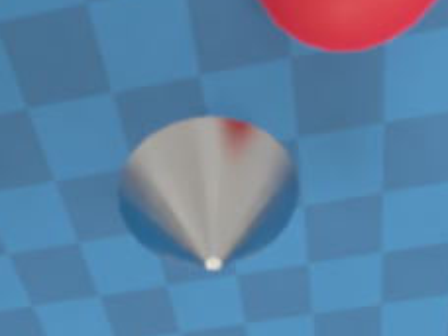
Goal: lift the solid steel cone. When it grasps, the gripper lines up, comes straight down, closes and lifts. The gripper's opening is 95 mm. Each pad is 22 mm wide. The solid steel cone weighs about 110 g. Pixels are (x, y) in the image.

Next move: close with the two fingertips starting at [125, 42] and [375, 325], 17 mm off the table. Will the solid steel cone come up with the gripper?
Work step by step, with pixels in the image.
Way in: clear.
The fingers overlap it by 5 mm from their tips.
They meet a corner or a slope.
That's too steep for friction to hold.
Answer: No.
